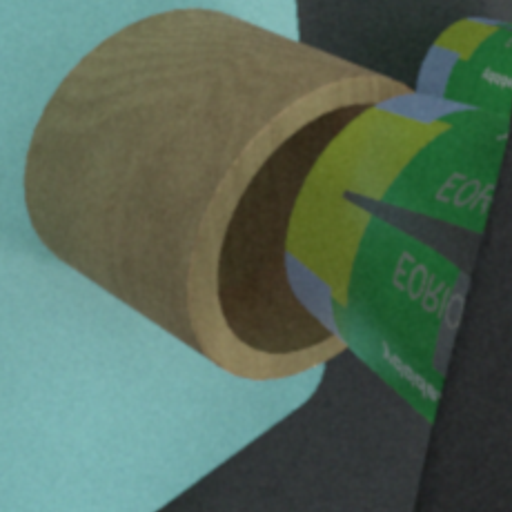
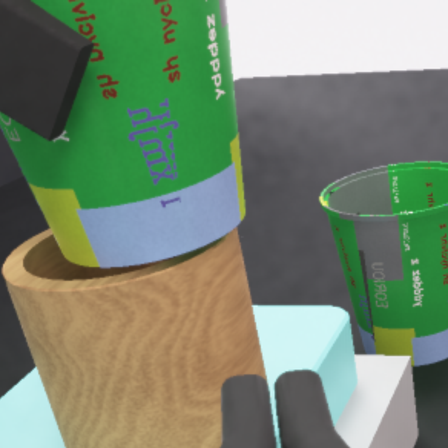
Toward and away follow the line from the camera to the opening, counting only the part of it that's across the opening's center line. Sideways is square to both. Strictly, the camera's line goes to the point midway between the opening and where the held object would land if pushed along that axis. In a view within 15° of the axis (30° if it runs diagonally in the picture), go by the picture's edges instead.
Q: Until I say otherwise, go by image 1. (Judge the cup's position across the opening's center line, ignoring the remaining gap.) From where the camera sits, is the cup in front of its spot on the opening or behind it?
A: behind

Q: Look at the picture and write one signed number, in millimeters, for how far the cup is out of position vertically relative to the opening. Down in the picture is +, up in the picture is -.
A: -7 mm
